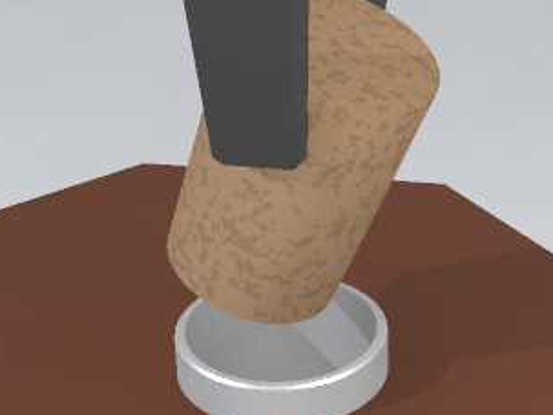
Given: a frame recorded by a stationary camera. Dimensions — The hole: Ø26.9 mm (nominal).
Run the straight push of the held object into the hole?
Not yet. Swing the held object's tail end 19° left and 9° to the far side, pivoting on its bottom. Shift the held object 4 mm right and 3 mm to the near side. Then slide it straight in.

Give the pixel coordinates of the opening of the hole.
(280, 327)

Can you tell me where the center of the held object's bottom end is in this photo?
(251, 263)

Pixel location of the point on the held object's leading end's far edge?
(253, 211)

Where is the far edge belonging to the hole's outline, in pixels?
(277, 277)

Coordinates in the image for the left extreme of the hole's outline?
(184, 332)

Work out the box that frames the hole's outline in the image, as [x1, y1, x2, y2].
[184, 277, 376, 381]

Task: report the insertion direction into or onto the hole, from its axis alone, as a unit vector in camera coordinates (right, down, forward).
[0.06, 0.82, 0.58]

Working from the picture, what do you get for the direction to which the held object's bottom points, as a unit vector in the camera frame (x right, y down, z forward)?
[-0.27, 0.69, 0.67]

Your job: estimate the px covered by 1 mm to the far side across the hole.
3.9

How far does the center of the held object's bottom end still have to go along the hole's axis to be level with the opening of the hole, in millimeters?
9 mm

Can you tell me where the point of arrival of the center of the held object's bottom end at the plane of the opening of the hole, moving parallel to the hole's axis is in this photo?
(254, 316)

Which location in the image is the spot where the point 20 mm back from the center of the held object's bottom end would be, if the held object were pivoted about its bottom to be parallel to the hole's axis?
(244, 133)
